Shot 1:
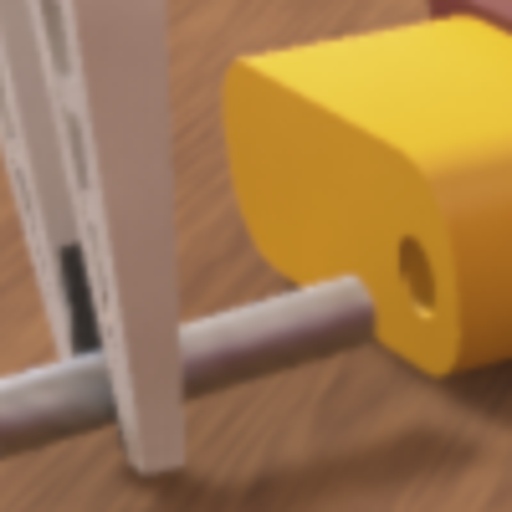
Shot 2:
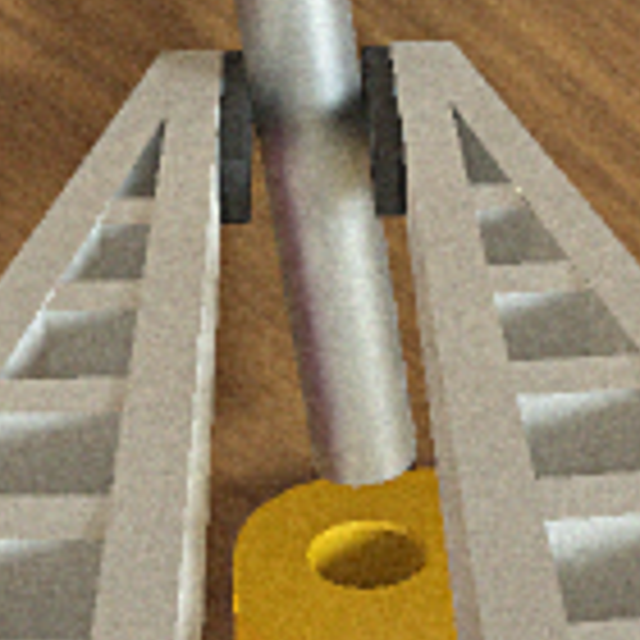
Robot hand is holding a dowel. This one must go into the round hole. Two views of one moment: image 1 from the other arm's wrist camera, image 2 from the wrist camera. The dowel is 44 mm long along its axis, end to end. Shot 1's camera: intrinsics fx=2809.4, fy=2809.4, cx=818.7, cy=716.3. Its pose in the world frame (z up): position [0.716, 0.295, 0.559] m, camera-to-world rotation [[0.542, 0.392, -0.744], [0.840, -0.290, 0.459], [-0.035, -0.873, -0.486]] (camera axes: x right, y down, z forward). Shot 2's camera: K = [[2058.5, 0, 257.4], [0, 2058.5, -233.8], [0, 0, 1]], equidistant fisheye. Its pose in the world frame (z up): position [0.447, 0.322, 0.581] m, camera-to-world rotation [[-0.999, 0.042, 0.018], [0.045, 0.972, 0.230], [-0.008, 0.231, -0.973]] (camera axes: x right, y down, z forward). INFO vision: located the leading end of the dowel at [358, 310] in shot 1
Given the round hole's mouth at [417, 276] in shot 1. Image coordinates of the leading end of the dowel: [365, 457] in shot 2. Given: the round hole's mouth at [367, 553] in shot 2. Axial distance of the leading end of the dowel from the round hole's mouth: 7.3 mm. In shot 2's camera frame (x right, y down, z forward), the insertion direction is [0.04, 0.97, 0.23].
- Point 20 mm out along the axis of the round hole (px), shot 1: [247, 316]
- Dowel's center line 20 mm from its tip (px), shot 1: [195, 360]
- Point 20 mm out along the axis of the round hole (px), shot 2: [361, 325]
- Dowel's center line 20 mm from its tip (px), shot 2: [326, 220]
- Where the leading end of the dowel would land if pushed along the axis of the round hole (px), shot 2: [367, 536]
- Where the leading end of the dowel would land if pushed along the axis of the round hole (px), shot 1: [419, 295]
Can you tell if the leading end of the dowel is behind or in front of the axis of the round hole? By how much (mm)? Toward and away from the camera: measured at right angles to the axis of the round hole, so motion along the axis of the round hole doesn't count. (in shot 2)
2.3 mm behind
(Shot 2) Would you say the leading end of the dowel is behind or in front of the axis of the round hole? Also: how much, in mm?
2.3 mm behind
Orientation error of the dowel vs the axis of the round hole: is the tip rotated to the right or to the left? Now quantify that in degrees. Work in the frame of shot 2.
6 degrees right
